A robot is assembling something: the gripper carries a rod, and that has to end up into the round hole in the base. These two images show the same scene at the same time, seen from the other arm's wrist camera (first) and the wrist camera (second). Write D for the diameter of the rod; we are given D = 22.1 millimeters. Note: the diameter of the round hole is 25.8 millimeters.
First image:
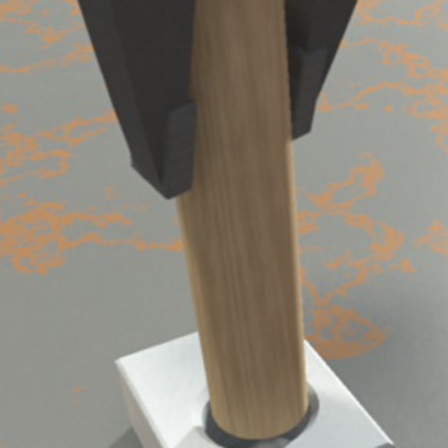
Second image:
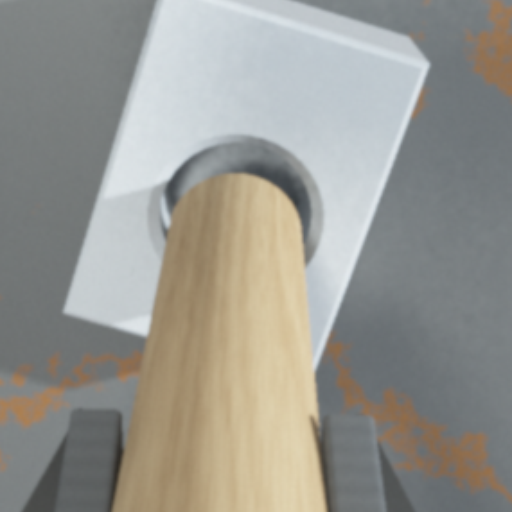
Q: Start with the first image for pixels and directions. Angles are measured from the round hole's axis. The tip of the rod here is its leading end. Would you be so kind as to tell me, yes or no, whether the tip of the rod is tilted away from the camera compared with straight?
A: Yes
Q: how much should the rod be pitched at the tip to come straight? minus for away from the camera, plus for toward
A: +2°
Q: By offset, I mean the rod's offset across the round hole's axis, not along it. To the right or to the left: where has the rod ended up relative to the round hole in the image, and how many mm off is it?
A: To the right, 1.1 mm
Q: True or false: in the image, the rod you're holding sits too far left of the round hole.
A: False
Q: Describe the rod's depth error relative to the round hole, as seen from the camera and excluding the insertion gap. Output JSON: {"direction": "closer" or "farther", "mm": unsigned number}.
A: {"direction": "closer", "mm": 1.7}
